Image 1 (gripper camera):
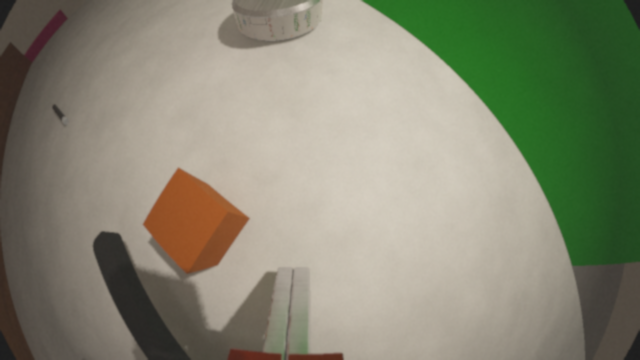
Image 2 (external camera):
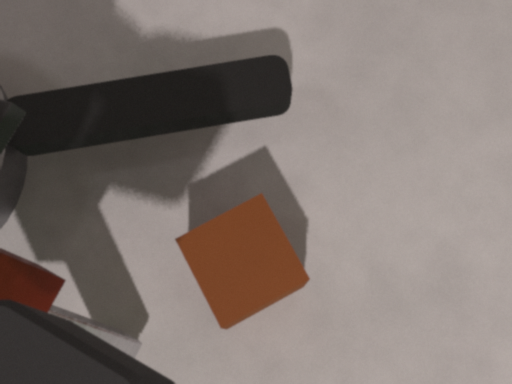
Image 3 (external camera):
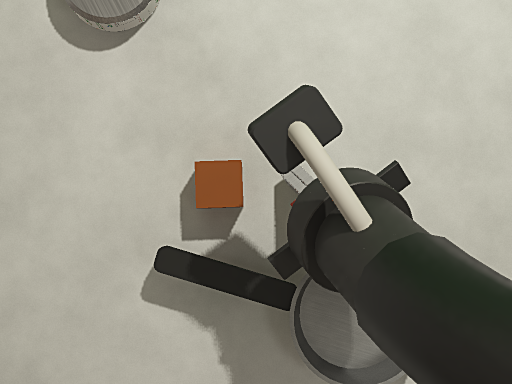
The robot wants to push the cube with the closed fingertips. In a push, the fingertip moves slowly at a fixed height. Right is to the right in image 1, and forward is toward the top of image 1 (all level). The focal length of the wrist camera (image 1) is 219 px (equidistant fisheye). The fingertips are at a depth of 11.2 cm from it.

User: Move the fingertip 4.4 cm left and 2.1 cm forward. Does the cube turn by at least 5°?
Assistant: No
